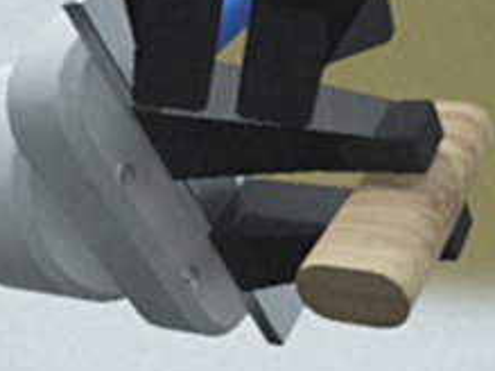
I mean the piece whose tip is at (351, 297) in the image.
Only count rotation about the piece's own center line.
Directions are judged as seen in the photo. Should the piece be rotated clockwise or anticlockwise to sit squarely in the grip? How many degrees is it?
7° anticlockwise
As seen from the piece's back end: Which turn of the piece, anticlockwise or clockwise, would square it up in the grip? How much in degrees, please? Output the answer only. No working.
7° clockwise
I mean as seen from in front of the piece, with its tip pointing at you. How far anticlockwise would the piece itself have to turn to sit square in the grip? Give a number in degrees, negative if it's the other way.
7
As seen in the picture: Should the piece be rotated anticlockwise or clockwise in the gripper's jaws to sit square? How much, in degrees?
7° anticlockwise
